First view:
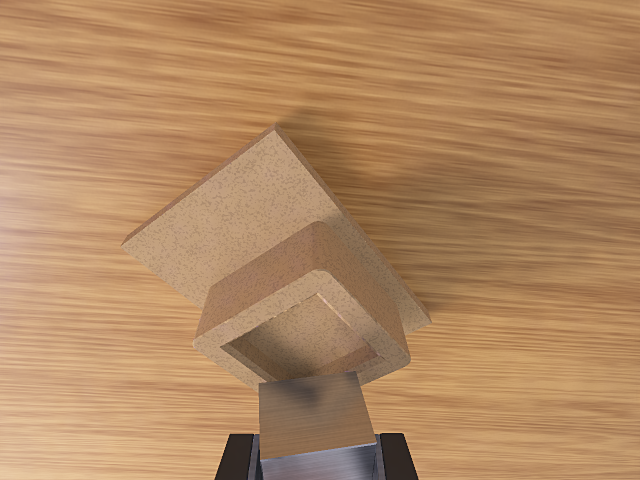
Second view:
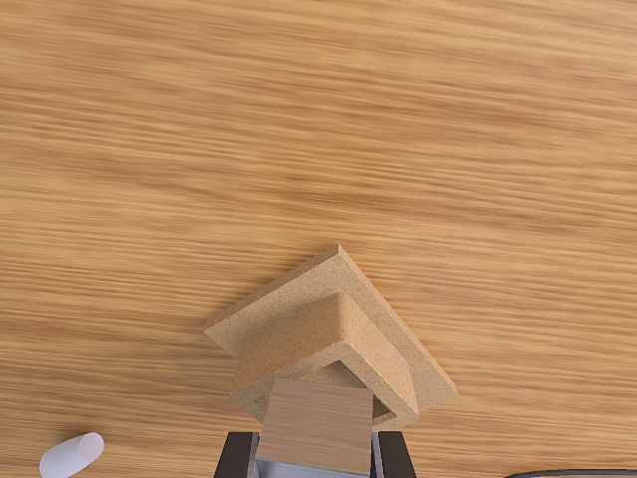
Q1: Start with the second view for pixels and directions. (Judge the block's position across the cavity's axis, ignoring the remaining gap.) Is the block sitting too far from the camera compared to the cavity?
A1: No
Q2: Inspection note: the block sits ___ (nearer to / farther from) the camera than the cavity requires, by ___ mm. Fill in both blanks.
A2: Nearer to, 14.5 mm
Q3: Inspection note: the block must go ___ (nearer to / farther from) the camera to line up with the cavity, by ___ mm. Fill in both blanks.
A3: Farther from, 14.5 mm
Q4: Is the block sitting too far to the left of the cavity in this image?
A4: Yes
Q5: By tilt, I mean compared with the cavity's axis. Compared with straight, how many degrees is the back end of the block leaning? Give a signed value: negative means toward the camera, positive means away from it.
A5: +5°
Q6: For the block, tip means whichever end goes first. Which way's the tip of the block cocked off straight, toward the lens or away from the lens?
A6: Toward
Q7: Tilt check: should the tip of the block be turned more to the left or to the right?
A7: left
